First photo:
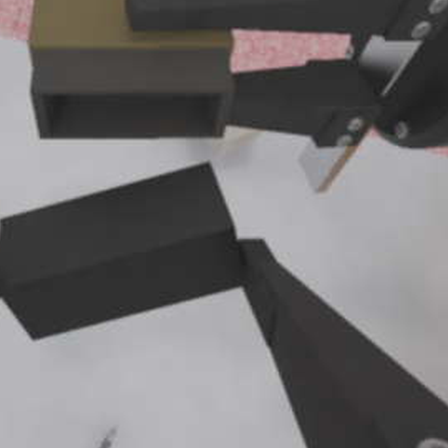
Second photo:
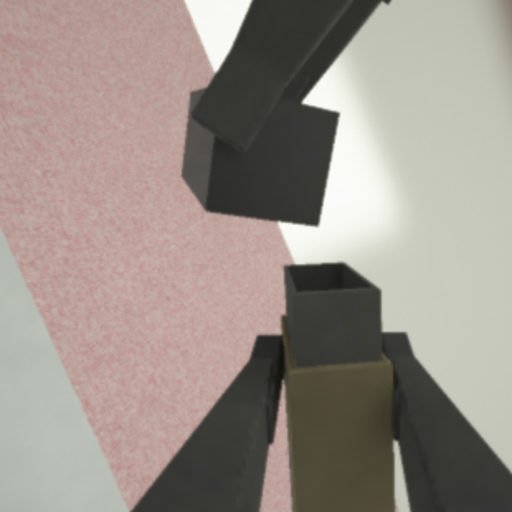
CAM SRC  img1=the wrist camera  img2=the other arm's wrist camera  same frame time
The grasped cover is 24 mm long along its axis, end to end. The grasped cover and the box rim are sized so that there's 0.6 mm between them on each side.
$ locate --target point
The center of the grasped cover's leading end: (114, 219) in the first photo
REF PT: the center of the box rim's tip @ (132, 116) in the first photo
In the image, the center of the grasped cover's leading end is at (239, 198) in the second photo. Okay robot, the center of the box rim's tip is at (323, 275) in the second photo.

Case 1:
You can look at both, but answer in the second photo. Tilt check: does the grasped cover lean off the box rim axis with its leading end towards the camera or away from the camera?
Away
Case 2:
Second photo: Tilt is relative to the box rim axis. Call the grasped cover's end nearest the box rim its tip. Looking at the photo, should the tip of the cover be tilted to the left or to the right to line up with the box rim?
To the right.
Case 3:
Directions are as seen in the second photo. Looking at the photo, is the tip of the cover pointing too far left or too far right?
It's pointing too far left.
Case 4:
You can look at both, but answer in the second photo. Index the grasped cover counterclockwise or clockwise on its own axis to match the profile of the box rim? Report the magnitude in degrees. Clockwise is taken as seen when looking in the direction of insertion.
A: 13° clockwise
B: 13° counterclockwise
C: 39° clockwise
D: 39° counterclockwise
A
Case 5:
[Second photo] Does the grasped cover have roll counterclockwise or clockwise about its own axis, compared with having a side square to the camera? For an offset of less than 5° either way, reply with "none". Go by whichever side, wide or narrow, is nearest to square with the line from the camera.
Counterclockwise
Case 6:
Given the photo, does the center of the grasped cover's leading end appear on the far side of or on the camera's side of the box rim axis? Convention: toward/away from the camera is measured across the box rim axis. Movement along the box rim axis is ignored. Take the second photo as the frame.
Far side
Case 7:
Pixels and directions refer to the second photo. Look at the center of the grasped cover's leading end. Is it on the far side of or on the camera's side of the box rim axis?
Far side
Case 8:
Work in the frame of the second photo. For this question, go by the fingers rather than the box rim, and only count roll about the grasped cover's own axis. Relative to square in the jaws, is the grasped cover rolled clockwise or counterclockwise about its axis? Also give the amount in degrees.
Counterclockwise, 14°
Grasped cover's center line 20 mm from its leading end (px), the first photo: (124, 276)
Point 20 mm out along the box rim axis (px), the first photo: (133, 176)
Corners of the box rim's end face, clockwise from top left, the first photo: (29, 91), (235, 90), (223, 138), (39, 139)
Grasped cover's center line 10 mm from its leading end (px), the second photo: (245, 158)
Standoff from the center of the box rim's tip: 20 mm
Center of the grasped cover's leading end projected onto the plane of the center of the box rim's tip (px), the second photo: (244, 276)
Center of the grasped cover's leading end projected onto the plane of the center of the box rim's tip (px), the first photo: (114, 162)
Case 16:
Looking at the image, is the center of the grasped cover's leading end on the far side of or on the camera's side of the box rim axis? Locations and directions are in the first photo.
Far side
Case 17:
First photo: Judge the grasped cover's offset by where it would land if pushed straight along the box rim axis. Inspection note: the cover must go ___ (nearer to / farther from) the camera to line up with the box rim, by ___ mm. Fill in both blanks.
Nearer to, 20 mm
